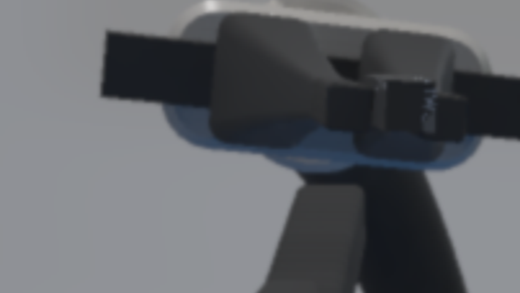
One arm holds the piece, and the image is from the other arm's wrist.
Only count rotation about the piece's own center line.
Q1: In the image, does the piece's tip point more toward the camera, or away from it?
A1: toward
